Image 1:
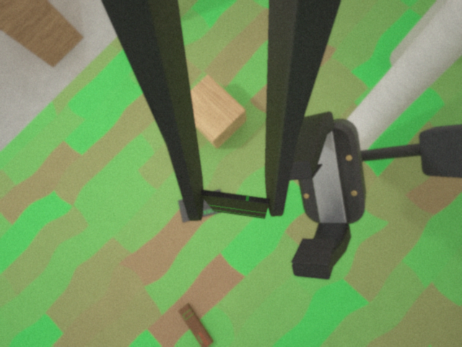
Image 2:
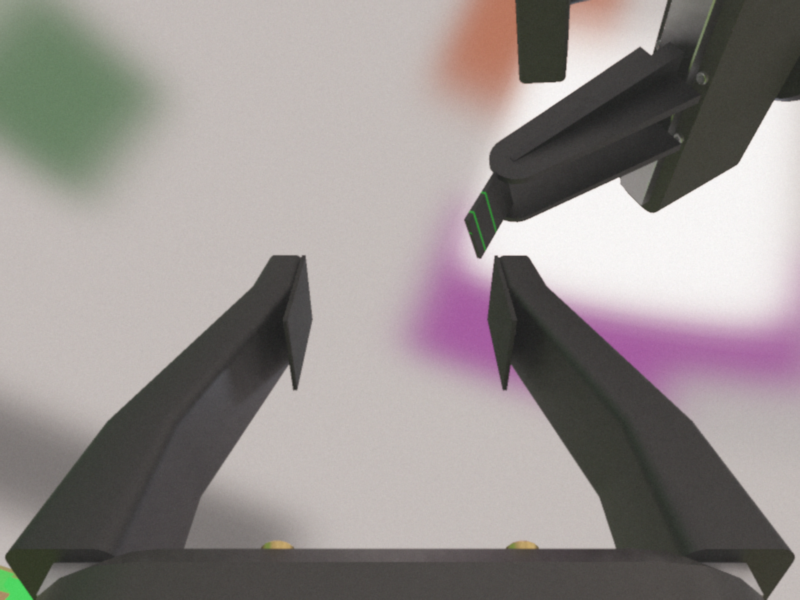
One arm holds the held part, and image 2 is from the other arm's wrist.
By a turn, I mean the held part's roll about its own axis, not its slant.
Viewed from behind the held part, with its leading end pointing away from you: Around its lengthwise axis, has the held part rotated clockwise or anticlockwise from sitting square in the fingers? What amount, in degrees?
12 degrees clockwise
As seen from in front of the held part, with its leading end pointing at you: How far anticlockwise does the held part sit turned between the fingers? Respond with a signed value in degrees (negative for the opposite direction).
+12
